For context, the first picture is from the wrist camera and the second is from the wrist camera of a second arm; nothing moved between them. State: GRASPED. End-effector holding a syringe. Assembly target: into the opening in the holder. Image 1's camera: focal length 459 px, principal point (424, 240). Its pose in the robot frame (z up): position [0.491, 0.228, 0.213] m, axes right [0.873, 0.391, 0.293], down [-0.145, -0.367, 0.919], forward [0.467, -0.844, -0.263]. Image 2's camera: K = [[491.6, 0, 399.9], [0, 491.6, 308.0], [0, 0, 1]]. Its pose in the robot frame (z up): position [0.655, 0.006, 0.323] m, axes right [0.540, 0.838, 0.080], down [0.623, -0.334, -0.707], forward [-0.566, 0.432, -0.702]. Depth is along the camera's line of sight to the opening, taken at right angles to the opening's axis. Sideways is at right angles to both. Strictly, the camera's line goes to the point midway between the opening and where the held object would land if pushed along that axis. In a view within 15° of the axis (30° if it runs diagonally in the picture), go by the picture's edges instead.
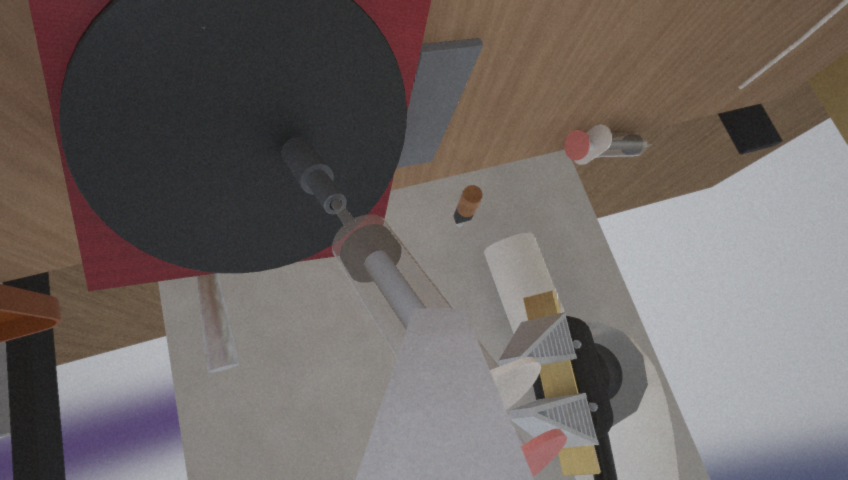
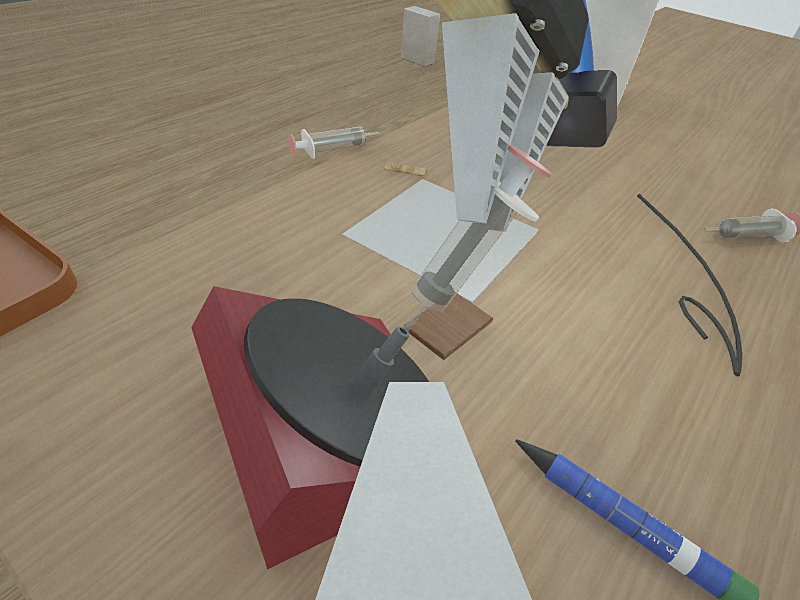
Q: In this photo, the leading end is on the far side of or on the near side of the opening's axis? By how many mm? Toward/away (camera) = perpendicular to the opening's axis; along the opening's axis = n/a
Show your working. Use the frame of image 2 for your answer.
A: Image 2: leading end at (405, 329), opening at (403, 331)
Image 1: leading end at (335, 203), opening at (335, 204)
Let g be the gap along the axis, d the offset away from image 2's camera, and s the offset to the right in image 2
s ≈ 0.3 mm
In image 2 it looks 1.4 mm out along the axis: 0.91 g + 0.41 d = 1.4
In image 1 it looks -0.4 mm out along the axis: 0.62 g - 0.78 d - 0.01 s = -0.4
Solving: g = 1.0 mm, d = 1.3 mm
=> 1.3 mm to the far side

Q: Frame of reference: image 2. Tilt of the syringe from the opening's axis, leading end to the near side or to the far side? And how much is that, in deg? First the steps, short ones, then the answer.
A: Leading end at (405, 329)
50 mm back along its center line: (468, 242)
If it were straight, that would be at (471, 242)
The difference has a component of 1.5 px to the near side
At about 0.47 px/mm, that's 1.5 / 0.47 = 3.2 mm
Its tail end leans asin(3.2 / 50) = 4° that way, so its leading end points to the far side
=> 4° to the far side

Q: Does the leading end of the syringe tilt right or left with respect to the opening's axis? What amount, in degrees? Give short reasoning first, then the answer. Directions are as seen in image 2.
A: Leading end at (405, 329)
50 mm back along its center line: (468, 242)
If it were straight, that would be at (471, 242)
The difference has a component of 2.5 px left
At about 2.39 px/mm, that's 2.5 / 2.39 = 1.0 mm
Its tail end leans asin(1.0 / 50) = 1° that way, so its leading end points right
=> 1° right

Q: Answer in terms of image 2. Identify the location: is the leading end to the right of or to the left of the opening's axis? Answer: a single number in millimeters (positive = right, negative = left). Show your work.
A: Leading end at (405, 329), opening at (403, 331)
Gap along the axis ≈ 1.0 mm
Pushed straight in, it lands at (404, 330)
Its miss has a component of 0.7 px right
Scale that way ≈ 2.18 px/mm
Offset = 0.7 / 2.18 = 0.3 mm
=> +0.3

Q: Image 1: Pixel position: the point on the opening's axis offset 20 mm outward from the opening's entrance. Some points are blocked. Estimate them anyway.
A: (362, 240)

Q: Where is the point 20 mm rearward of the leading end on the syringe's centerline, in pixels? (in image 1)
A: (363, 242)

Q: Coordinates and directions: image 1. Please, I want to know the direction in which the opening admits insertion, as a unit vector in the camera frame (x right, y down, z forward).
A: [-0.50, -0.56, 0.66]

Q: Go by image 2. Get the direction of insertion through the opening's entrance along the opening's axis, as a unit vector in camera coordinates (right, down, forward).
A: [-0.55, 0.74, 0.37]

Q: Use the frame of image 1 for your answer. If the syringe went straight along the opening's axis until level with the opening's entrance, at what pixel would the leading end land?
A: (334, 201)
